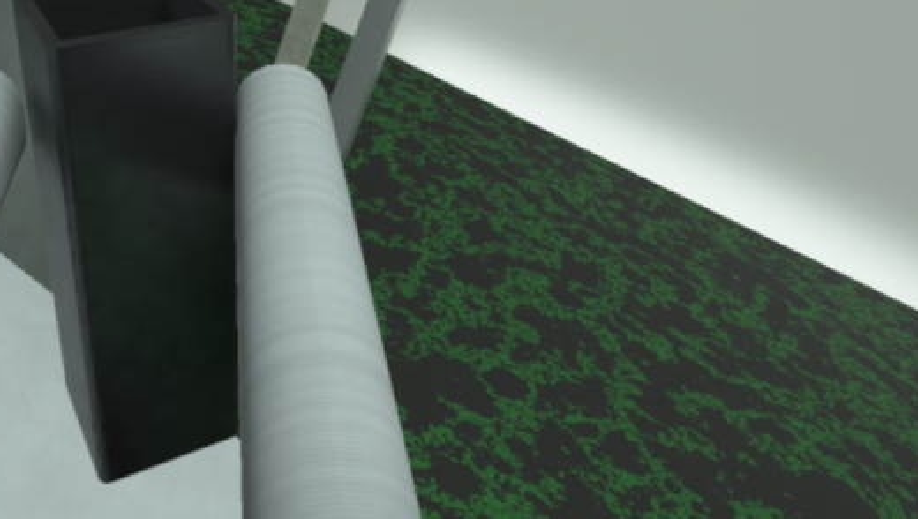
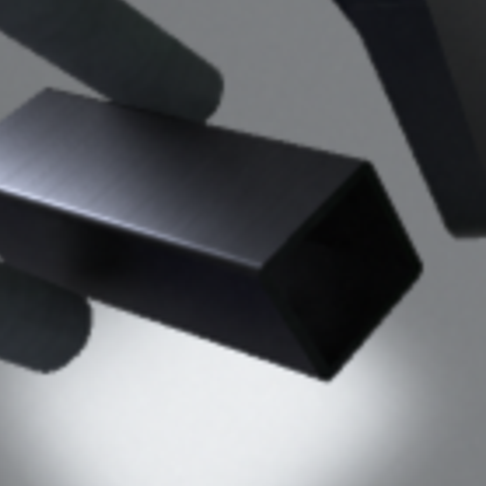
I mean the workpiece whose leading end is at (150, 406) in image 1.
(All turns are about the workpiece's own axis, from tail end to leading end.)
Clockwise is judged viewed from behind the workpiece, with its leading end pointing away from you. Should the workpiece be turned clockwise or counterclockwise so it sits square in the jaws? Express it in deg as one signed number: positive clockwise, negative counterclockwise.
+23
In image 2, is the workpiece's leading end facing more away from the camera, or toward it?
toward
